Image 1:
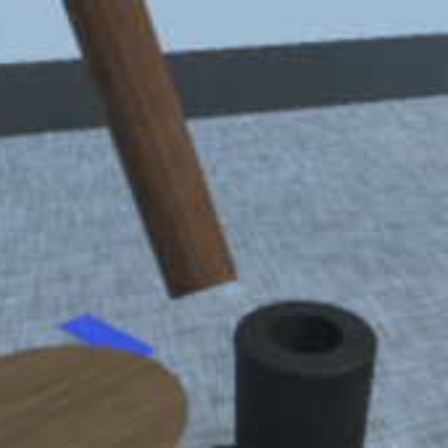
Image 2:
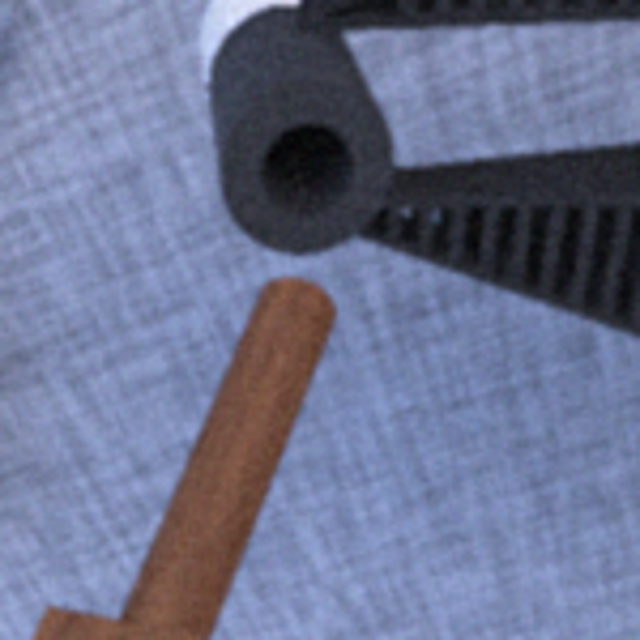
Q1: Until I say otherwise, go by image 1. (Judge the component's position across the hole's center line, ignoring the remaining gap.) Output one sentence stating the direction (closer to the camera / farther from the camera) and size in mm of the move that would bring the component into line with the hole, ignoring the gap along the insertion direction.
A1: Move it 2.9 mm closer to the camera.
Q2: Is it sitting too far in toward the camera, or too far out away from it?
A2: Too far out away from it
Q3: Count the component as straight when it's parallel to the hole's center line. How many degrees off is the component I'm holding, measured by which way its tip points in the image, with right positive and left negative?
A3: 20°
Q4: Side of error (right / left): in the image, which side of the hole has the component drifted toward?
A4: Left
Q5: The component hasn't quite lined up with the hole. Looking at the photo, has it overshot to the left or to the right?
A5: It has overshot to the left.
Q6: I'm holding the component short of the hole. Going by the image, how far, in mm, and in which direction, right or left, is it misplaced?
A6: 16.4 mm, left
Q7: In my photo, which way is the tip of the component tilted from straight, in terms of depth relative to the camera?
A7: Toward the camera
